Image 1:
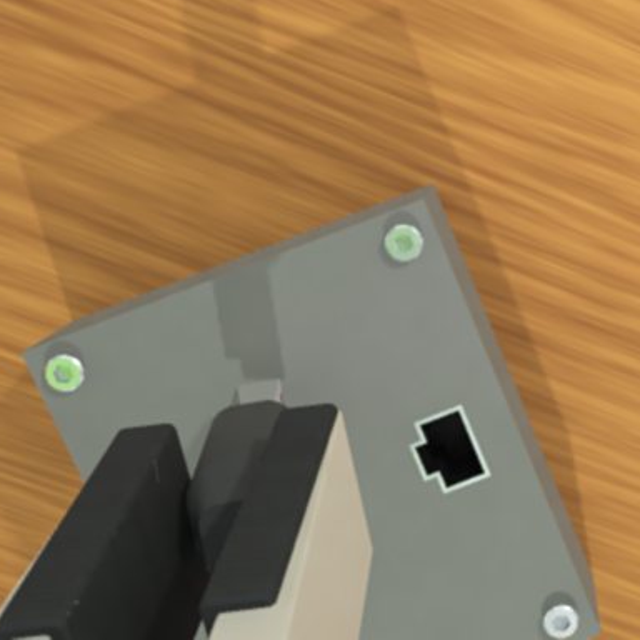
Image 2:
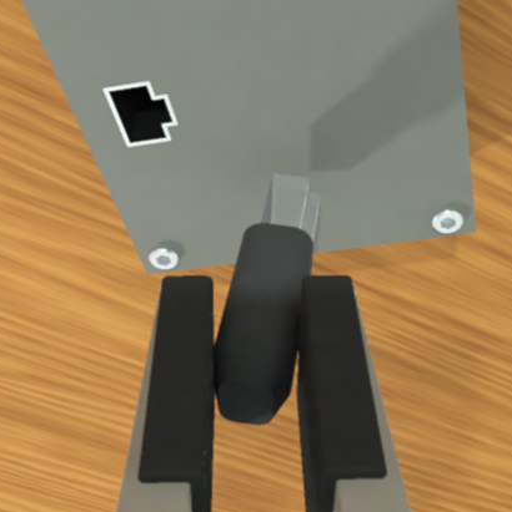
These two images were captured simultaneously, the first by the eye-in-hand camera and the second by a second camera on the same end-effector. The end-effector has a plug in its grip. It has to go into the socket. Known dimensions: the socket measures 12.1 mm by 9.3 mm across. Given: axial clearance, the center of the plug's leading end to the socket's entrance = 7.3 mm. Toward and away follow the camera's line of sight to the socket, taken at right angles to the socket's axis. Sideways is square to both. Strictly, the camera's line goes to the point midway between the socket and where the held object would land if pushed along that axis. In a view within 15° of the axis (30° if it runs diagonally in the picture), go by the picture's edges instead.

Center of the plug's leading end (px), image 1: [264, 415]
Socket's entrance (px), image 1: [452, 449]
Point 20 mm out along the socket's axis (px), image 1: [445, 491]
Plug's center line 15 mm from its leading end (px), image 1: [257, 448]
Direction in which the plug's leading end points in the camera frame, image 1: [-0.21, -0.18, 0.96]
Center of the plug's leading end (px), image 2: [289, 198]
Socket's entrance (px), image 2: [138, 114]
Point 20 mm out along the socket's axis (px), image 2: [121, 188]
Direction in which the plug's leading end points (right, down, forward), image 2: [0.13, -0.66, 0.74]
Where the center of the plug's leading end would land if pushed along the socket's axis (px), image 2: [290, 172]
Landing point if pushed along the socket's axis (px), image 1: [273, 402]

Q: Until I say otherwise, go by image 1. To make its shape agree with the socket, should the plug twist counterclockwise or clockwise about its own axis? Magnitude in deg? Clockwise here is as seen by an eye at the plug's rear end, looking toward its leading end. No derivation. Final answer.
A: 14 degrees counterclockwise

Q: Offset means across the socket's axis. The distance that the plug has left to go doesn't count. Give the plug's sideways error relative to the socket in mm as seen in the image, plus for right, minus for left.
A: -30.5 mm

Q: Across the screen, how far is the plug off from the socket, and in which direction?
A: 30.5 mm to the left
